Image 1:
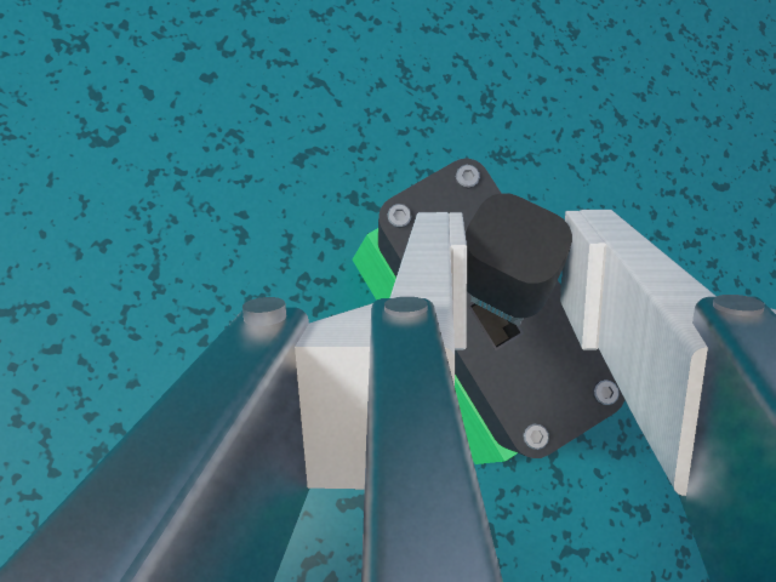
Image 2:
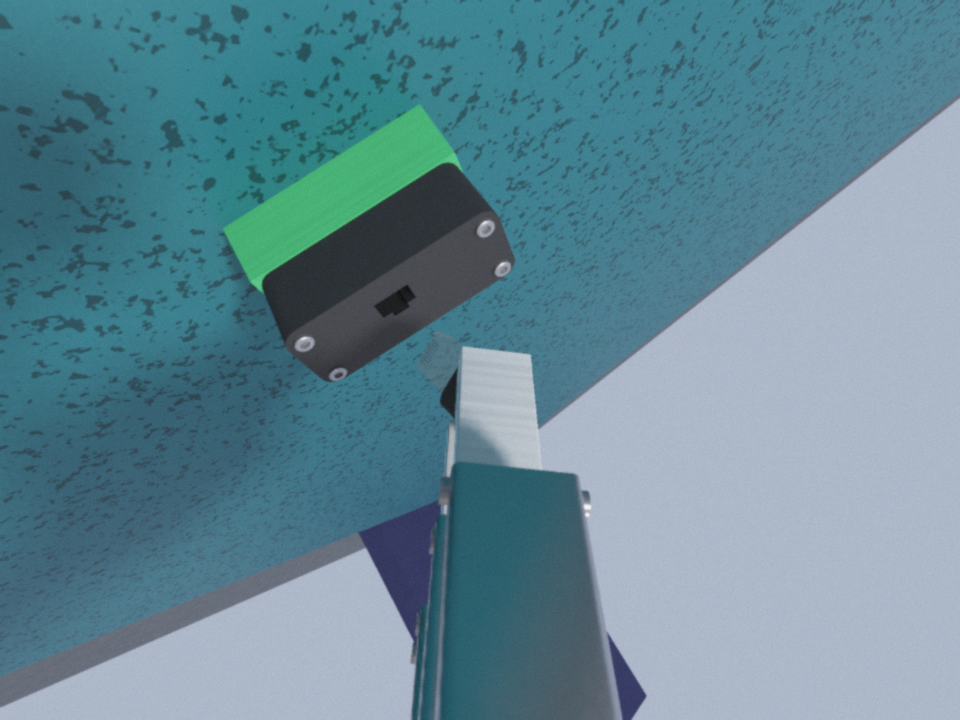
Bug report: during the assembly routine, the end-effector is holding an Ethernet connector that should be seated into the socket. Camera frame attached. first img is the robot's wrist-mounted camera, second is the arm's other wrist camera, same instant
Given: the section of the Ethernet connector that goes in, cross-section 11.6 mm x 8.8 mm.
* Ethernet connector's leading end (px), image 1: (501, 301)
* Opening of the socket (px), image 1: (495, 319)
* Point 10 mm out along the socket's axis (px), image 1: (503, 314)
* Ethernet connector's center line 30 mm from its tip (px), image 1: (515, 246)
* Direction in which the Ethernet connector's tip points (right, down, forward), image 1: [0.09, 0.33, 0.94]
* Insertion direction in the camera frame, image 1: [-0.02, 0.16, 0.99]
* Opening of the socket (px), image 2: (395, 301)
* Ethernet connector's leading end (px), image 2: (432, 349)
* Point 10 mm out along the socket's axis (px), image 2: (407, 323)
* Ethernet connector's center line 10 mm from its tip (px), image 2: (453, 370)
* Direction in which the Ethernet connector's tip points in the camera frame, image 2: [-0.63, -0.58, 0.52]
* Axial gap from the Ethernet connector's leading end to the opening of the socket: 25.2 mm
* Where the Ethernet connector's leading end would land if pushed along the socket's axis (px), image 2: (398, 292)
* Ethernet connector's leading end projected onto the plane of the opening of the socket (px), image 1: (482, 315)
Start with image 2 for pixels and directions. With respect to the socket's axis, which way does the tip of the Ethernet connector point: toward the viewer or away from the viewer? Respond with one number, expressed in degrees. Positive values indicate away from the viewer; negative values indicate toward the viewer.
0.6
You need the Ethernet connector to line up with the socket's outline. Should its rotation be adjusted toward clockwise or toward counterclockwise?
It should be adjusted toward clockwise.
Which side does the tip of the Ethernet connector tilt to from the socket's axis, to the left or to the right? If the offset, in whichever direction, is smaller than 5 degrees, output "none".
Left
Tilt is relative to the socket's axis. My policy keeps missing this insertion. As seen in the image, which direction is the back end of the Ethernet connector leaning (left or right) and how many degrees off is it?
Right, 12.0 degrees
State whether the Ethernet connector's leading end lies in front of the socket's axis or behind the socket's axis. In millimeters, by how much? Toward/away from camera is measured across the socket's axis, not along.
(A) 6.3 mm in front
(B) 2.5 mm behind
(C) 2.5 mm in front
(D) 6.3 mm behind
C
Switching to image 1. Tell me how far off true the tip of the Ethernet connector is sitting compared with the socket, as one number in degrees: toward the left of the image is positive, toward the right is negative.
-5.9°
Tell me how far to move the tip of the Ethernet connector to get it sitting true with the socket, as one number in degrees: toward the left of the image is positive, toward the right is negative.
5.9°
